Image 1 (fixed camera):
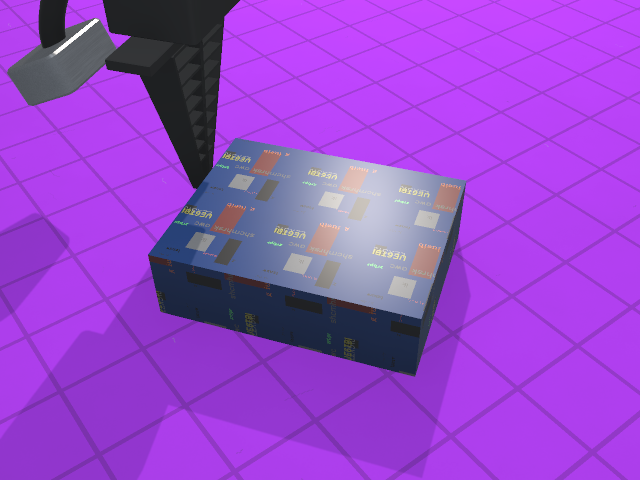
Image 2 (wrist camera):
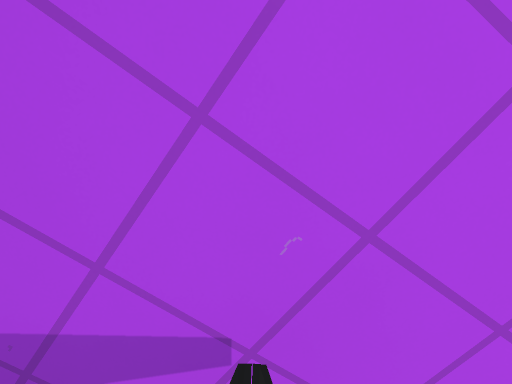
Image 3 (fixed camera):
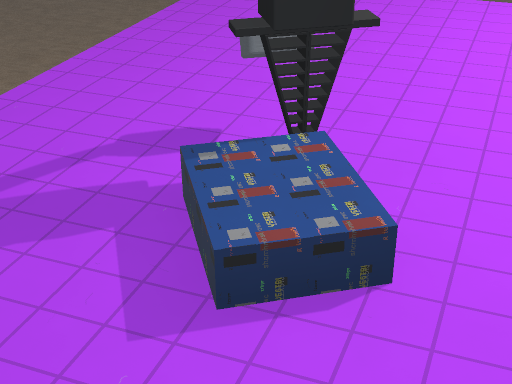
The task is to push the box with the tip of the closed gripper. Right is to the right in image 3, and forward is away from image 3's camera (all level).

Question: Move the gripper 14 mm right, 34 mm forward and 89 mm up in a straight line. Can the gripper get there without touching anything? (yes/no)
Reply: yes
